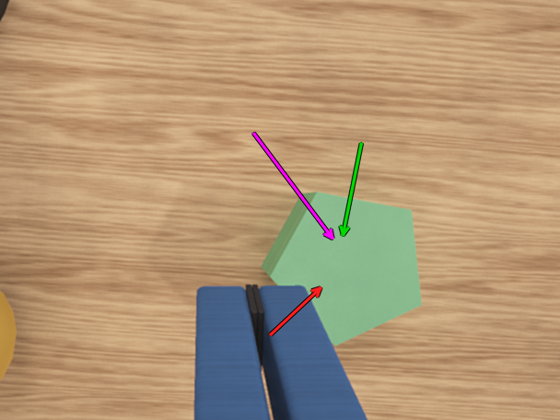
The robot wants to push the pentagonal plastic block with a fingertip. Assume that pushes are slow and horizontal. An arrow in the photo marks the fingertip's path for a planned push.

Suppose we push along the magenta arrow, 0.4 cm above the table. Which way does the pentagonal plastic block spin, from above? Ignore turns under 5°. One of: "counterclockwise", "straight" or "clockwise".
clockwise
